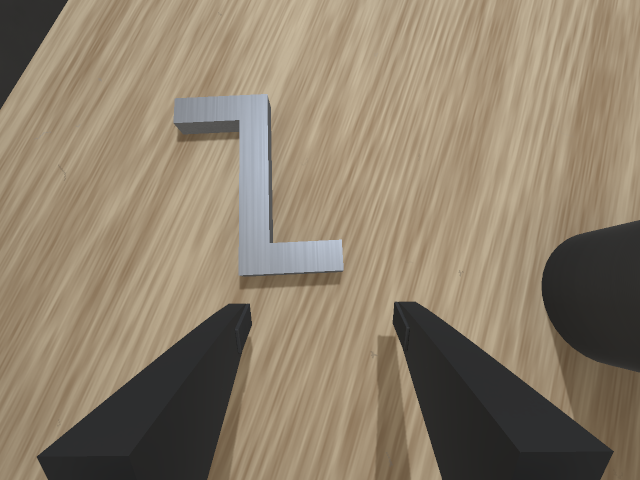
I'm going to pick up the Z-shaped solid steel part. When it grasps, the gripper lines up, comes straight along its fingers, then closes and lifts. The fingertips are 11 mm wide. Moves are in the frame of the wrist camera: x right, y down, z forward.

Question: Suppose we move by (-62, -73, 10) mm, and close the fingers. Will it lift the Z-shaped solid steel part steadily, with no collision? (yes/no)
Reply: no

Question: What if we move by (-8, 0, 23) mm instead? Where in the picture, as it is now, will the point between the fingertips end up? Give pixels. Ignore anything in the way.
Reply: (305, 301)

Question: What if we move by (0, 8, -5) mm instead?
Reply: (322, 335)
